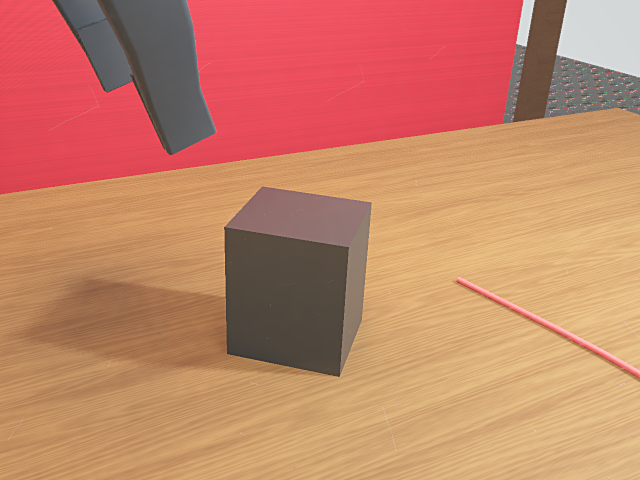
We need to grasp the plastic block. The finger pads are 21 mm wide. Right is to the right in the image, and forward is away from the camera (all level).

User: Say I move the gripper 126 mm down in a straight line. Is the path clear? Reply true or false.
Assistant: true
